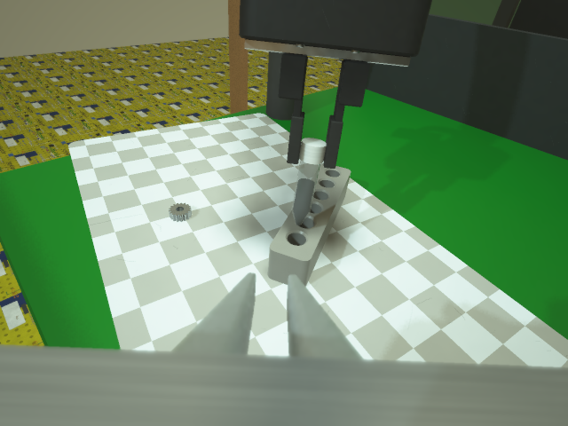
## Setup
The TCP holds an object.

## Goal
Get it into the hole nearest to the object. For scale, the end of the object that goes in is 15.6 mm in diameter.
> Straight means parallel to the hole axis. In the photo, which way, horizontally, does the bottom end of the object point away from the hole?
Left
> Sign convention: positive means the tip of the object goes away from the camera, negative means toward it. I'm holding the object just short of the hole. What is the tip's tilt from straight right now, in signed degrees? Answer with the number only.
-7
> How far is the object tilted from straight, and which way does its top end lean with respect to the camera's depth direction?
7 degrees, top end away from the camera
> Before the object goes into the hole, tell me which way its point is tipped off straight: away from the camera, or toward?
Toward
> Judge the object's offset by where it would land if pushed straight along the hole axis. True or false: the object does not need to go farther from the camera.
True
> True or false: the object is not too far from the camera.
False
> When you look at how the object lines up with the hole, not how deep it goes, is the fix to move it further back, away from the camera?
No
